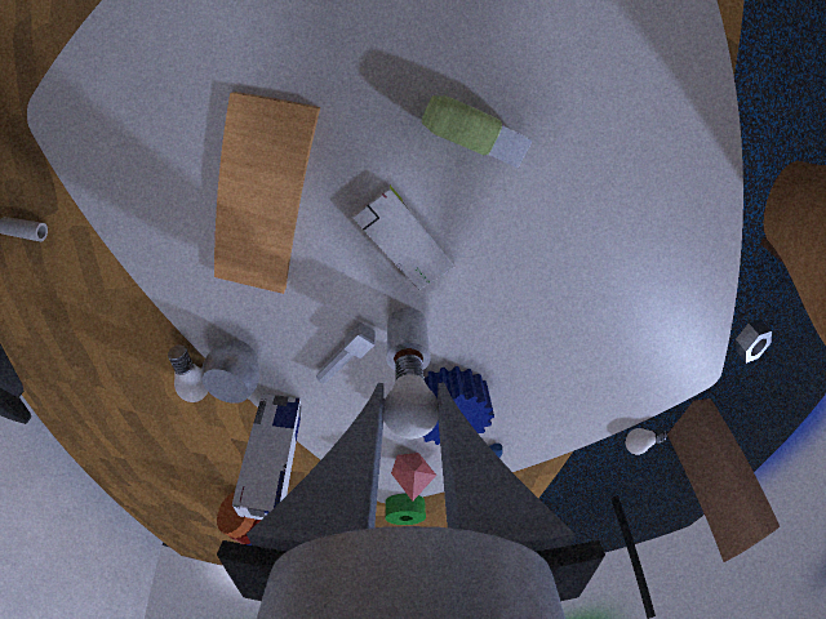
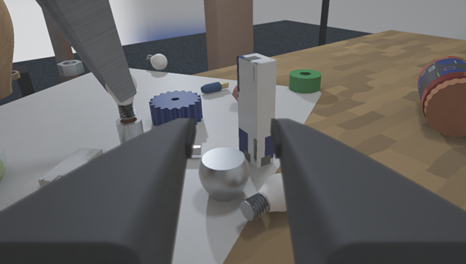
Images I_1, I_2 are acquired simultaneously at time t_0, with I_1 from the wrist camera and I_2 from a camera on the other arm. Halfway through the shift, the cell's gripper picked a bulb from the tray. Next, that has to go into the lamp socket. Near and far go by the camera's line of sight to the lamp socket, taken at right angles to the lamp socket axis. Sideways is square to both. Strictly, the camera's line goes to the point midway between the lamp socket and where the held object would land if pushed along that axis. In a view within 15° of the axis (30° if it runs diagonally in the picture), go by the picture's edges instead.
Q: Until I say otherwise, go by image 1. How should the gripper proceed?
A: It's lined up and straight, so push it straight in.
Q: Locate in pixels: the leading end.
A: [408, 363]
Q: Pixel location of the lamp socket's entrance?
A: [408, 359]
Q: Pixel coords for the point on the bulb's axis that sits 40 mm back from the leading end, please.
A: [411, 429]
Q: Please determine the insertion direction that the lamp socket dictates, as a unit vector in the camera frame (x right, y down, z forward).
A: [-0.03, -0.58, 0.81]
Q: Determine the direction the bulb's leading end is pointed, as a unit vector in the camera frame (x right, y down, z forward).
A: [-0.03, -0.58, 0.81]
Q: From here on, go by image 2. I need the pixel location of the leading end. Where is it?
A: [127, 116]
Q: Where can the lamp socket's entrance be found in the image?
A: [128, 120]
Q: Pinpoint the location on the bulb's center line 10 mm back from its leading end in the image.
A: [125, 106]
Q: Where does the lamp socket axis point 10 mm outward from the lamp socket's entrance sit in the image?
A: [126, 109]
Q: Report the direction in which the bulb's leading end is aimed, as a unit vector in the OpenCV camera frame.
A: [0.03, 0.89, 0.46]
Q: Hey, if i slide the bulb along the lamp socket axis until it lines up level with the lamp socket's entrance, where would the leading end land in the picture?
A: [128, 120]
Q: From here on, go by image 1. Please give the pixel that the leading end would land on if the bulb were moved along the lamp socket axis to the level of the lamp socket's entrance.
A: [408, 359]
